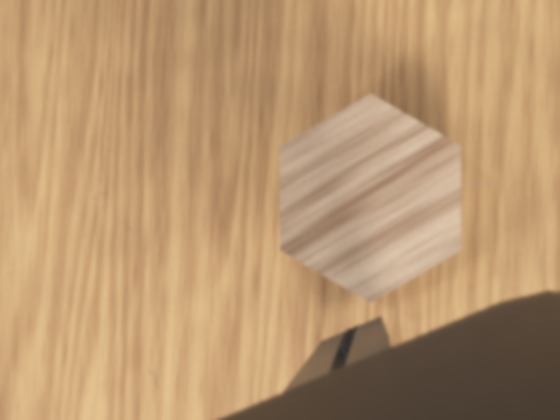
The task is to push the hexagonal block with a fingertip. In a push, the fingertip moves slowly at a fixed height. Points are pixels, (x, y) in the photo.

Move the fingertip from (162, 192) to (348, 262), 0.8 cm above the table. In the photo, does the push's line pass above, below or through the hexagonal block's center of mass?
Below it

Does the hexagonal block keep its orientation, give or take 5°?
No.
